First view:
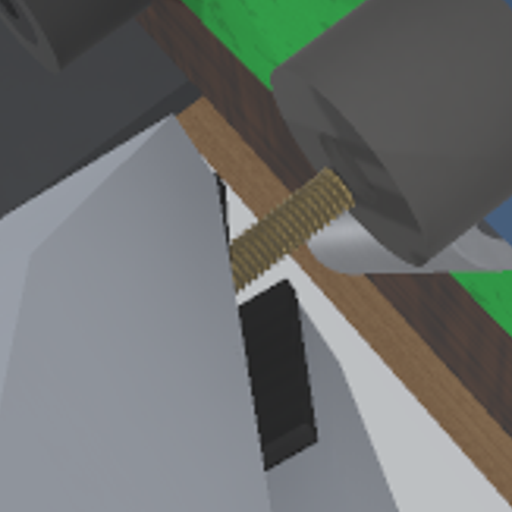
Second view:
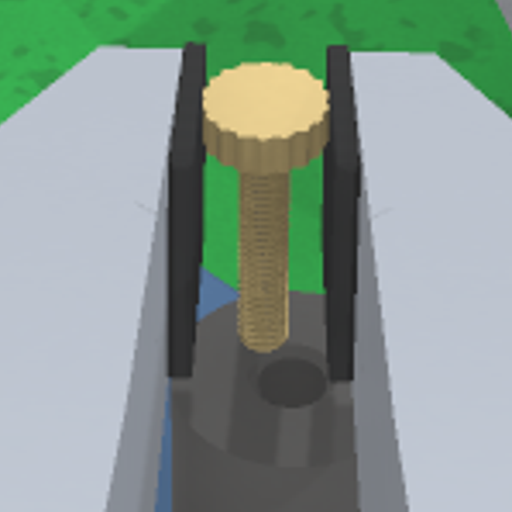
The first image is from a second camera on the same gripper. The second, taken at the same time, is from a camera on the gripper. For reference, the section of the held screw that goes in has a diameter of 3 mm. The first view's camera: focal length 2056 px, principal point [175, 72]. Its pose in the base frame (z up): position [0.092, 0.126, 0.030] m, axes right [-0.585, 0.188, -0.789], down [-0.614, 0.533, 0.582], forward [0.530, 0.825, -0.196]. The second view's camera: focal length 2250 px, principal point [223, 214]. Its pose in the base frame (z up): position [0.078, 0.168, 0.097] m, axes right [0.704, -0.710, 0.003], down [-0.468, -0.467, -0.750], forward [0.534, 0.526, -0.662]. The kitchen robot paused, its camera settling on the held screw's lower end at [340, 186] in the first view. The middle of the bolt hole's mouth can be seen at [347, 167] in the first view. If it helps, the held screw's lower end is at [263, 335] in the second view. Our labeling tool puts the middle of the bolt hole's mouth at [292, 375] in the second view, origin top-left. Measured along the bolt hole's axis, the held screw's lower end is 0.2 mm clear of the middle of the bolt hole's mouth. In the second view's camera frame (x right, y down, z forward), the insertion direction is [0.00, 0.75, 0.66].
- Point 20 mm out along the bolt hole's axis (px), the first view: [75, 375]
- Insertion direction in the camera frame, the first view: [0.79, -0.58, 0.20]
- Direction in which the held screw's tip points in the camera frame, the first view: [0.79, -0.59, 0.16]
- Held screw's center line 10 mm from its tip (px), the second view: [264, 205]
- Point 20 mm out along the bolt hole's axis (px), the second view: [301, 109]
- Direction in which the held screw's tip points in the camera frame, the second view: [0.01, 0.78, 0.63]
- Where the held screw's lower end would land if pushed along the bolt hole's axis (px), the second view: [263, 338]
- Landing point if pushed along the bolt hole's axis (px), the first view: [343, 184]
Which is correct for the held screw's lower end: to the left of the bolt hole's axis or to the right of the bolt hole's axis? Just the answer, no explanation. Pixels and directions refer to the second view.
Left
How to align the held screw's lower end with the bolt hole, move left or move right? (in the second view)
Right
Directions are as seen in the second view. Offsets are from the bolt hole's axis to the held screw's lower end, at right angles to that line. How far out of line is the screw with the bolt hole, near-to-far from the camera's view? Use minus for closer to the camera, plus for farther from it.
+3.1 mm
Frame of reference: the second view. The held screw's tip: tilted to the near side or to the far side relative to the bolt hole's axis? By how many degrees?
2° to the near side
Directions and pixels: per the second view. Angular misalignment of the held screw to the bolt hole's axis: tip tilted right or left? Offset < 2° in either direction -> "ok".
ok
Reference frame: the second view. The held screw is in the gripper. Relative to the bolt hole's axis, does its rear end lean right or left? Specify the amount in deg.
1° left
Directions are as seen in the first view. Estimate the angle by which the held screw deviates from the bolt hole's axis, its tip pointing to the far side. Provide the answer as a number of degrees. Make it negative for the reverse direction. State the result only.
-2
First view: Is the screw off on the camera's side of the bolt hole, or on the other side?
the other side
